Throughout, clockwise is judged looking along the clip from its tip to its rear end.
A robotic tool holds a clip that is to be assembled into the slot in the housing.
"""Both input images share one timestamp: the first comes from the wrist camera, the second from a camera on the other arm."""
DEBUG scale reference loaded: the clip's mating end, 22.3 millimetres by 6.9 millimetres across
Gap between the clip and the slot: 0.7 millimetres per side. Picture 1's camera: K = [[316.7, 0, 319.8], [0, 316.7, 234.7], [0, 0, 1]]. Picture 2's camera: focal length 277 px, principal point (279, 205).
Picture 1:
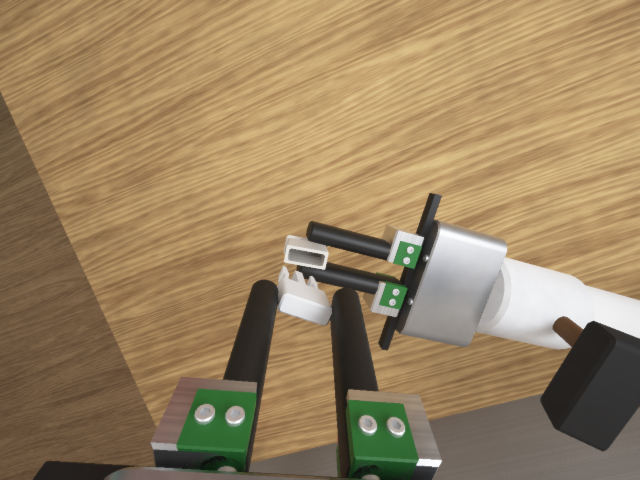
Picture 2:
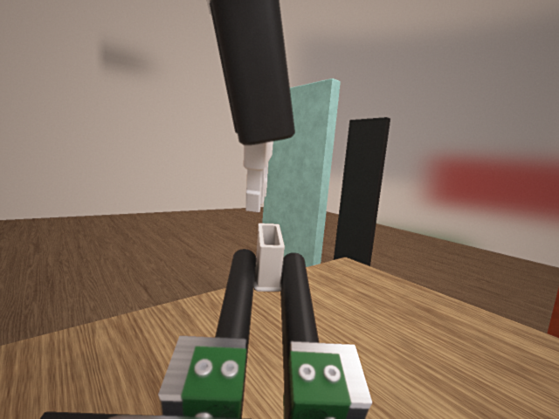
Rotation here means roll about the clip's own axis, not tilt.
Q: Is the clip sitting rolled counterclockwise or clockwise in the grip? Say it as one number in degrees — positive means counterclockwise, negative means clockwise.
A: 17
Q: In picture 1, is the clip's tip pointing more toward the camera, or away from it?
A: Away
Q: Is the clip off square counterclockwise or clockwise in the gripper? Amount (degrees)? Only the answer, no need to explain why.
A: Counterclockwise, 17°
